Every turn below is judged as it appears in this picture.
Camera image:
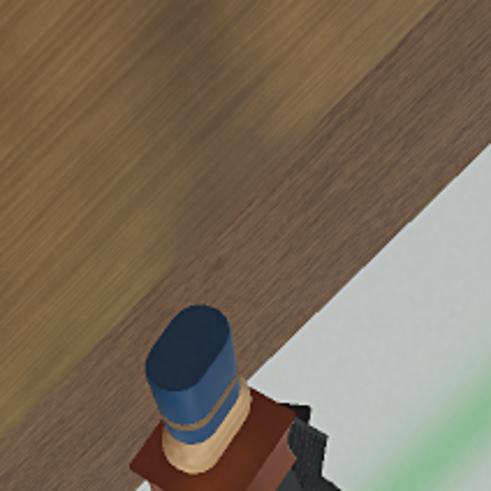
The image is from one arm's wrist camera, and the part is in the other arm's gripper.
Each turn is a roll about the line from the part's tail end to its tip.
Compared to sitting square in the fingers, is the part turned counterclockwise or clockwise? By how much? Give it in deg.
23.0° clockwise
